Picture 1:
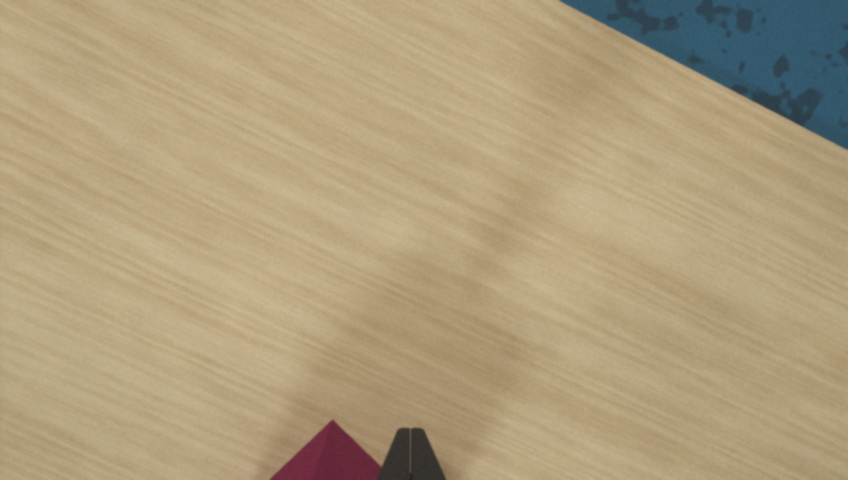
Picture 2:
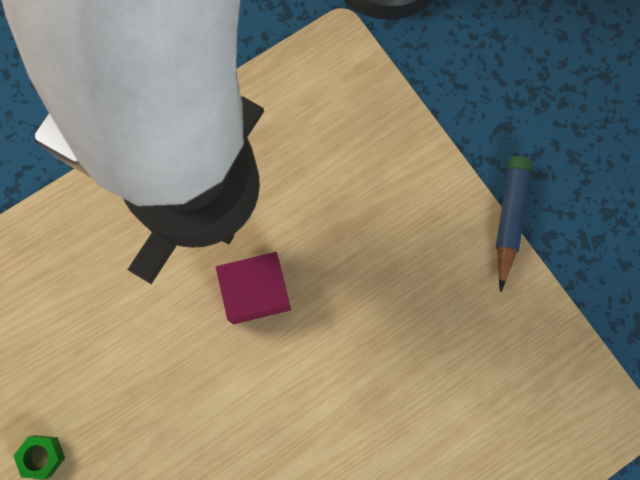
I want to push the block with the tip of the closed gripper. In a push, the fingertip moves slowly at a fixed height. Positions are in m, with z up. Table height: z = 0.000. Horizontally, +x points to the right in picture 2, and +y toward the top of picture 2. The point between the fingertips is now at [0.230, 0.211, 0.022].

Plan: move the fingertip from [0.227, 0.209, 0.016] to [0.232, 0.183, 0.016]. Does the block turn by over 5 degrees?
Yes.
